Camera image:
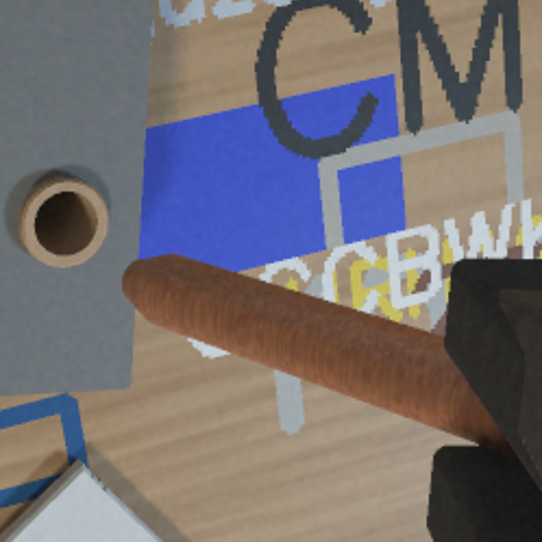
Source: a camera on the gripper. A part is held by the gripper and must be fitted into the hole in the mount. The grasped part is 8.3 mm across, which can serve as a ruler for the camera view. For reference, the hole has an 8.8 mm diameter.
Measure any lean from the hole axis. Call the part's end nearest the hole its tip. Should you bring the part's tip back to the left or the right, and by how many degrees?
The right, 21°
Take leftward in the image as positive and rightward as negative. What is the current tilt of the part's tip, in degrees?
21°
